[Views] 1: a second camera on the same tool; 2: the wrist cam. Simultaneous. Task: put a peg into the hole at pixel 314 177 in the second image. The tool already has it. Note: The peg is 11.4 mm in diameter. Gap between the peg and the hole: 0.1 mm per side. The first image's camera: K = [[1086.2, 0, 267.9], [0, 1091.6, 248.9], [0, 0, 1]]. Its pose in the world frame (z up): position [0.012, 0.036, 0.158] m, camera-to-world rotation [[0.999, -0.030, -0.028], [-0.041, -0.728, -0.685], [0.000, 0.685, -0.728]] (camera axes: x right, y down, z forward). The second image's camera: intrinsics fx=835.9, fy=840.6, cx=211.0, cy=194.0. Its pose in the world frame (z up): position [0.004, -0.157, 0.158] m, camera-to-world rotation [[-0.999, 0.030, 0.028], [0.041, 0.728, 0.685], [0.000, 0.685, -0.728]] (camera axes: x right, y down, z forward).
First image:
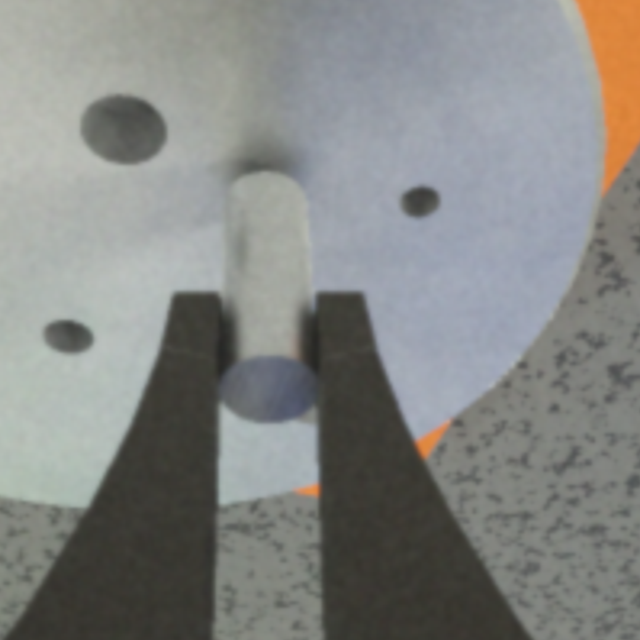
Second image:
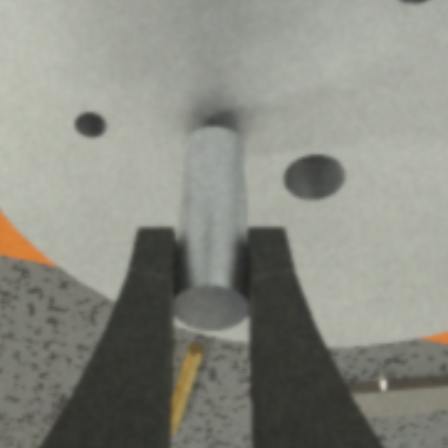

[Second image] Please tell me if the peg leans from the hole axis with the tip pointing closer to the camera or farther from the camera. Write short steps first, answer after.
If it were straight, the peg would be seen about 40° from end-on
It's seen about 43° from end-on
Its tail end leans 43 - 40 = 3° farther from the camera, so its tip points closer to the camera
Final answer: closer
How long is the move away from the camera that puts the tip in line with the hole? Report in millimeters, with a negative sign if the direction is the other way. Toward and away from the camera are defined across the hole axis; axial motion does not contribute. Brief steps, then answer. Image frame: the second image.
The second image: tip at (214, 151), hole at (314, 177)
The first image: tip at (265, 205), hole at (123, 130)
Let g be the gap along the axis, d the offset away from the second image's camera, and s the offset to the right in the second image
s ≈ -17.8 mm
In the second image it looks -7.0 mm out along the axis: 0.68 g + 0.73 d + 0.06 s = -7.0
In the first image it looks 6.8 mm out along the axis: 0.61 g - 0.75 d + 0.24 s = 6.8
Solving: g = 3.8 mm, d = -11.7 mm
Final answer: +11.7
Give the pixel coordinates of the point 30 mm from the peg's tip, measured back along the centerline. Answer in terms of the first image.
(268, 365)
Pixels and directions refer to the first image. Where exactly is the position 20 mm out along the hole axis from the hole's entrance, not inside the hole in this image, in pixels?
(107, 232)
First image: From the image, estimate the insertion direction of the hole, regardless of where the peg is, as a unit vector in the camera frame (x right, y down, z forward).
[0.00, -0.69, 0.73]
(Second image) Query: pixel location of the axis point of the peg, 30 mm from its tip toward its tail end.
(211, 288)
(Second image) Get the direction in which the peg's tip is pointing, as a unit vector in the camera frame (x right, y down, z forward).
[0.02, -0.72, 0.69]
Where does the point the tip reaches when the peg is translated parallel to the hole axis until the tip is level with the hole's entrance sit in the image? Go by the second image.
(214, 137)
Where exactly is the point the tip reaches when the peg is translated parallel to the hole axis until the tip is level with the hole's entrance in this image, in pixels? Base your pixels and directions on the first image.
(265, 187)
